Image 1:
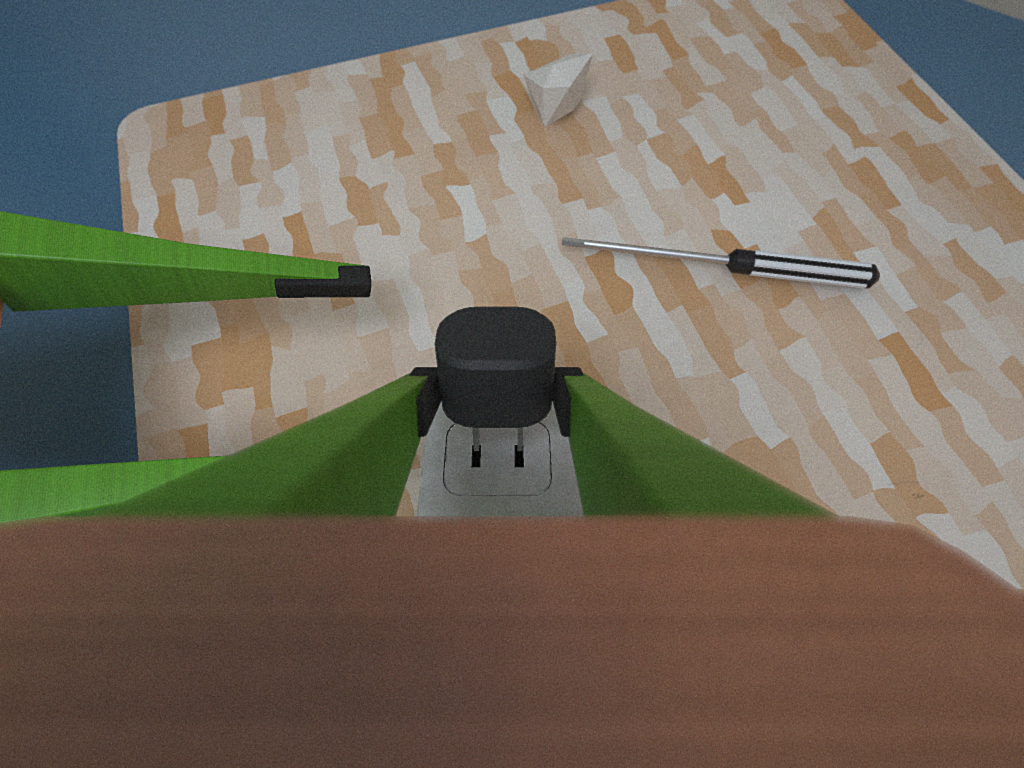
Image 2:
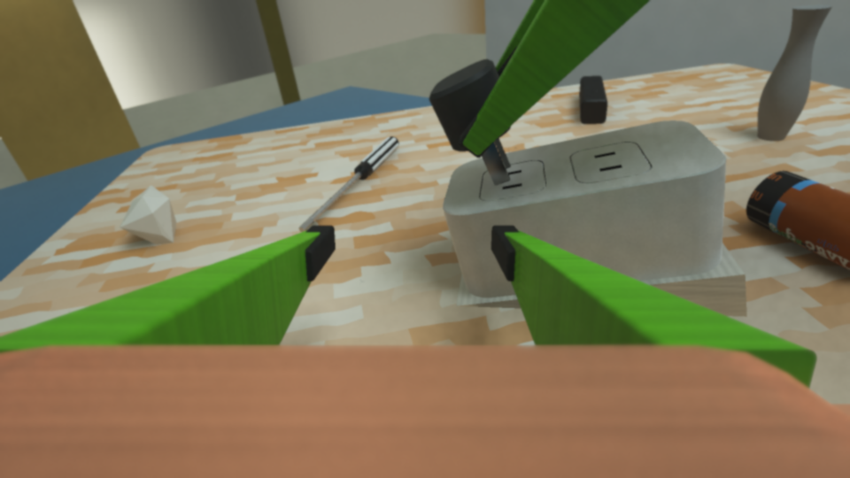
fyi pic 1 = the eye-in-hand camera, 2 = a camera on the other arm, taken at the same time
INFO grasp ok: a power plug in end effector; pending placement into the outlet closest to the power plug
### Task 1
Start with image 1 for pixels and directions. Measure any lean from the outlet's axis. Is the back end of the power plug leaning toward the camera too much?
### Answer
No

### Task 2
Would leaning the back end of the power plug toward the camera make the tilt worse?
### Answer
No

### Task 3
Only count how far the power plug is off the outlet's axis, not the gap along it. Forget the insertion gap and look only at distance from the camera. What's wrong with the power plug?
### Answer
Too far from the camera.

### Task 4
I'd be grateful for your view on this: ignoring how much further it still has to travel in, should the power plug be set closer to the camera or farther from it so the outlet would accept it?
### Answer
closer
